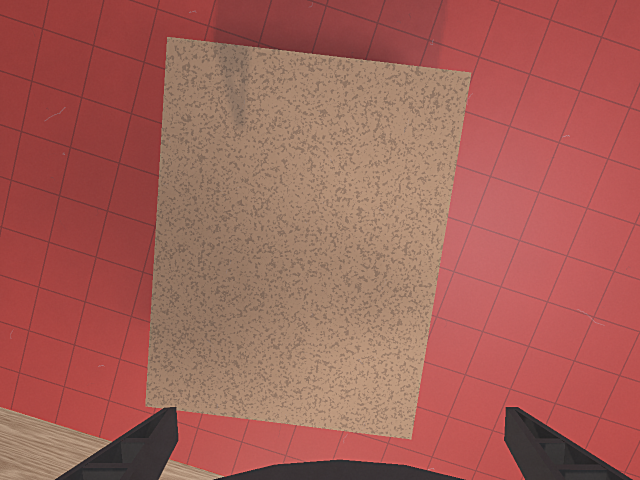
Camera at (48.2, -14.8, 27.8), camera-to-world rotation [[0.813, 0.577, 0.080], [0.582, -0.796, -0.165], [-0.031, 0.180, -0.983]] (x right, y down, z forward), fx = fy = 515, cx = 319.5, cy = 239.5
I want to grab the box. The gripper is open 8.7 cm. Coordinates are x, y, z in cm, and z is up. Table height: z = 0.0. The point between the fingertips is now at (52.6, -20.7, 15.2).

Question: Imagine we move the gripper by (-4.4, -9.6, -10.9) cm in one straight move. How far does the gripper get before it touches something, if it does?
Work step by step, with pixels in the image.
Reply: Path of the gripper's tip: (339, 423) to (152, 402)
Height above the table: 15.2 cm to 4.4 cm
After 9.8 cm, a finger hits the box at (299, 418).
Answer: About 9.8 cm

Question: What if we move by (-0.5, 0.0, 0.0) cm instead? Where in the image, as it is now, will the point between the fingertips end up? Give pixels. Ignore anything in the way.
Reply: (324, 413)

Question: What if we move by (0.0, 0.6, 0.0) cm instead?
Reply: (353, 406)

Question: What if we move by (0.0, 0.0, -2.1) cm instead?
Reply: (339, 387)

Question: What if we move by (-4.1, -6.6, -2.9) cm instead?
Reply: (123, 455)
